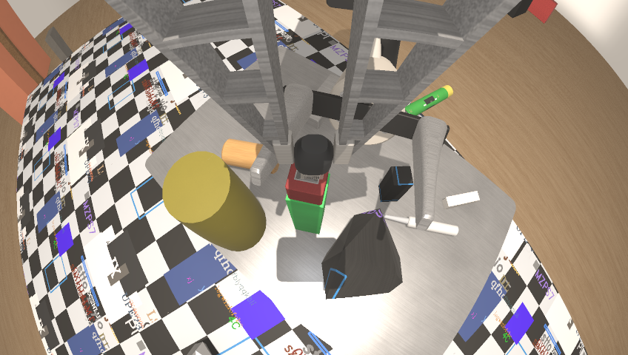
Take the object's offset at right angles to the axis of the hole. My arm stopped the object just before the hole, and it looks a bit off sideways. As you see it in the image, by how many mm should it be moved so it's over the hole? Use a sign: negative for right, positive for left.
+2.2 mm

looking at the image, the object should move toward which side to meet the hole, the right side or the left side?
the left side

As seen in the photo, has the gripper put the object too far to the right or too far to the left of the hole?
It has put it too far to the right.

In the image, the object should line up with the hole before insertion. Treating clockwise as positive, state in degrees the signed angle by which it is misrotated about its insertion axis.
-12°

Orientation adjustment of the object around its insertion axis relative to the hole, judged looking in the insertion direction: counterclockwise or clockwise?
clockwise

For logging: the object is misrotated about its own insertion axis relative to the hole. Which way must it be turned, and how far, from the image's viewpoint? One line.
clockwise 12 degrees

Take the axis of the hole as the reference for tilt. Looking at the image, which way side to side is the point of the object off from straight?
Left
